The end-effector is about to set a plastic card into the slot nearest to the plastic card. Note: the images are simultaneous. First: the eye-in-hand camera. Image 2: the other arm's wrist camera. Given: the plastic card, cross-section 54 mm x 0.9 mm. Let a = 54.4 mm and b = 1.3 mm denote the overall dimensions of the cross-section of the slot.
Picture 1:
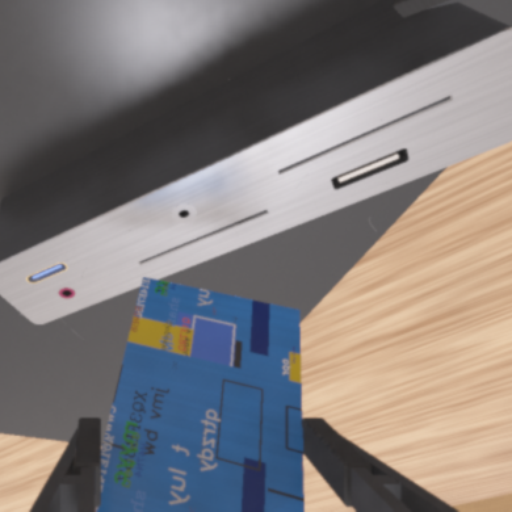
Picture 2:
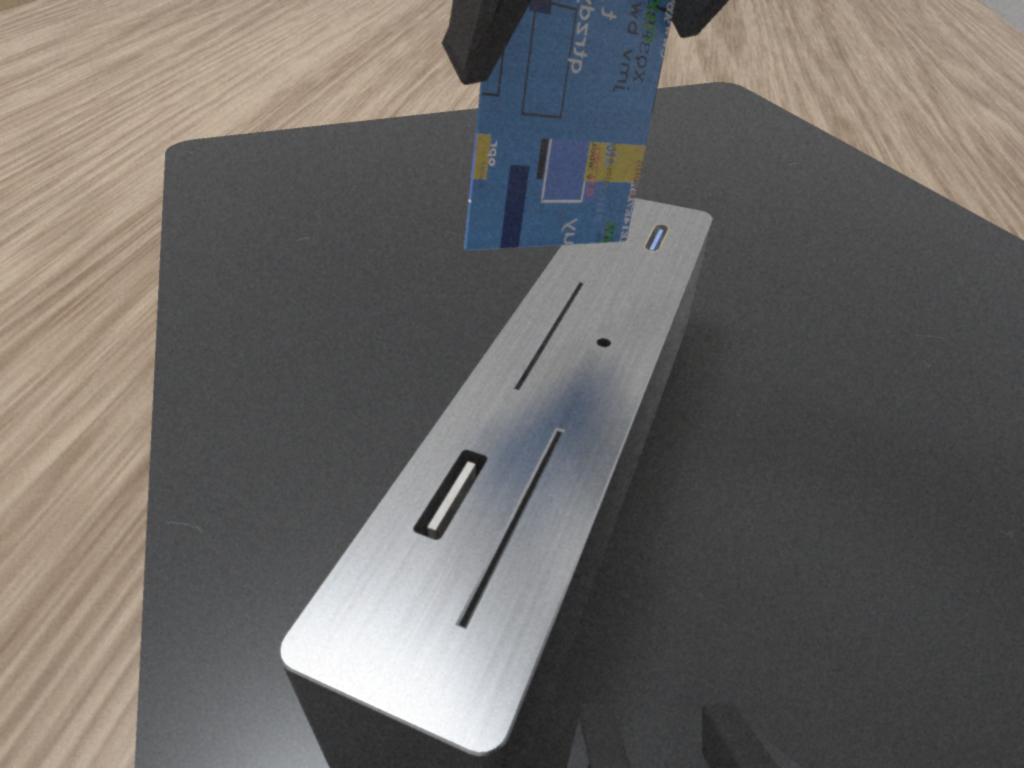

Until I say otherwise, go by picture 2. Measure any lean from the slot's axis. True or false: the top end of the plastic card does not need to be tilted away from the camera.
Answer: True

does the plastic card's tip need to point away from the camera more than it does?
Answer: yes

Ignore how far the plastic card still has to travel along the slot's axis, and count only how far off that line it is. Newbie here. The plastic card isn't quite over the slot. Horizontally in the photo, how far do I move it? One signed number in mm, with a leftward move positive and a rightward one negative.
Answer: -1.5 mm

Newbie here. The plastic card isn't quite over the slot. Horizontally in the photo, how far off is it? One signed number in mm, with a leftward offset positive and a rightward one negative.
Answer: +1.5 mm

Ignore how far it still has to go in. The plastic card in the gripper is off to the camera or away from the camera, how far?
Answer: To the camera, 1.2 mm.

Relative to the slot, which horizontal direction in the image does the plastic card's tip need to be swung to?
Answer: Right

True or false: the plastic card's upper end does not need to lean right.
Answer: true

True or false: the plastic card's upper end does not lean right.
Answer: false
